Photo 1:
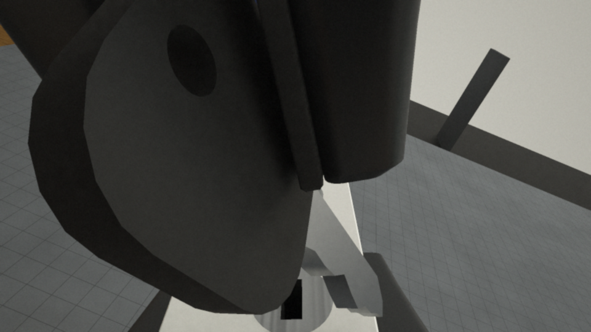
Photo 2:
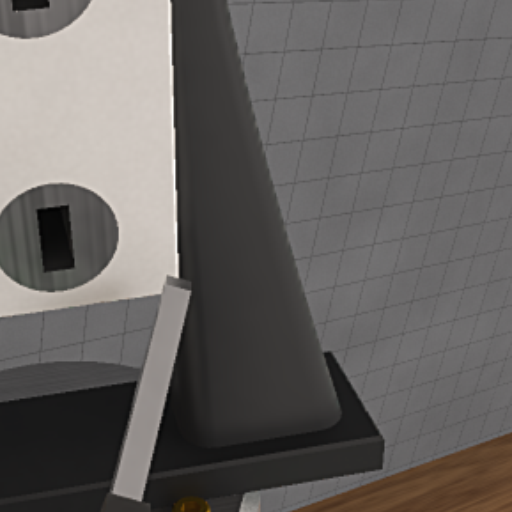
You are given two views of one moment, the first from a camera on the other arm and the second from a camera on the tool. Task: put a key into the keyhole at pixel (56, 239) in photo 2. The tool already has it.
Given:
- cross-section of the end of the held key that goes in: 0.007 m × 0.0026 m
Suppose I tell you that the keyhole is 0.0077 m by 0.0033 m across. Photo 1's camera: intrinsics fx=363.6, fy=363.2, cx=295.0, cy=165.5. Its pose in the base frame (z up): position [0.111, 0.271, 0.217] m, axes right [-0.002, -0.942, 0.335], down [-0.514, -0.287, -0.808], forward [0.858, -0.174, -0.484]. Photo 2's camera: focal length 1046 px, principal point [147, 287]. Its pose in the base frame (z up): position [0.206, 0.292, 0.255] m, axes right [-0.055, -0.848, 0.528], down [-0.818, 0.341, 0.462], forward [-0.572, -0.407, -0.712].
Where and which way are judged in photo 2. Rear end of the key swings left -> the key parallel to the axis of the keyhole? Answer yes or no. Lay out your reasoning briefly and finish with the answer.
Tip at [177, 284]
20 mm back along its center line: [135, 453]
If it were straight, that would be at [225, 411]
The difference has a component of 97.9 px left
At about 11.15 px/mm, that's 97.9 / 11.15 = 8.8 mm
Its rear end leans asin(8.8 / 20) = 26° that way, so its tip points right
So: No
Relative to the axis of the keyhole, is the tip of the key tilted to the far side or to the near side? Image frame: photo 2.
Near side
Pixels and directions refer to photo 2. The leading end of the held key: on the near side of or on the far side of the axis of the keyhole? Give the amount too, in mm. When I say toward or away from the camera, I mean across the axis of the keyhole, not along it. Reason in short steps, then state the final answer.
Photo 2: tip at [177, 284], keyhole at [56, 239]
Photo 1: tip at [373, 308], keyhole at [291, 298]
Let g be the gap along the axis, d the offset away from photo 2's camera, and s the offset to the right in photo 2
s ≈ 10.5 mm
In photo 2 it looks 7.2 mm out along the axis: 0.53 g + 0.84 d - 0.08 s = 7.2
In photo 1 it looks -2.0 mm out along the axis: 0.63 g - 0.77 d + 0.1 s = -2.0
Solving: g = 3.9 mm, d = 7.1 mm
So: 7.1 mm to the far side
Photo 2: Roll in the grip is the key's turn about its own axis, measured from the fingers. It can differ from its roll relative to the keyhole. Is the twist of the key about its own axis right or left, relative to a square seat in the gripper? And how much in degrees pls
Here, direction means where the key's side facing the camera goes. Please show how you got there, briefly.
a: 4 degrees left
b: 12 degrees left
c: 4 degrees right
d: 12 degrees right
Across its tip, its midline runs from [165, 280] to [189, 287]
Square in the fingers, that would run from [164, 282] to [189, 286]
So it's rolled about 12° right
So: d
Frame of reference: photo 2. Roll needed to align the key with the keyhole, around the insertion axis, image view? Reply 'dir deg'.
ccw 13
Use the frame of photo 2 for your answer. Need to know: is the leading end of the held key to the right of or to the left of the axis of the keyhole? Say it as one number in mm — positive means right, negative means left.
10.5
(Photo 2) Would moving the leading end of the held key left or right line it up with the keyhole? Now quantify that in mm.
10.5 mm left
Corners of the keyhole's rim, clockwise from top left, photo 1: [282, 279], [302, 279], [302, 319], [280, 319]
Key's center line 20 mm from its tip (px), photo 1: [320, 246]
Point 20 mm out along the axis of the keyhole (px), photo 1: [286, 196]
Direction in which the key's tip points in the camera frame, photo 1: [0.42, 0.59, 0.69]
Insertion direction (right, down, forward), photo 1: [0.03, 0.85, 0.52]
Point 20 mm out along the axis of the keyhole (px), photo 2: [83, 360]
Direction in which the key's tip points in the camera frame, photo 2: [0.21, -0.78, 0.59]
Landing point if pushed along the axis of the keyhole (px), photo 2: [169, 263]
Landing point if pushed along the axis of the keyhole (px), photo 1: [371, 326]
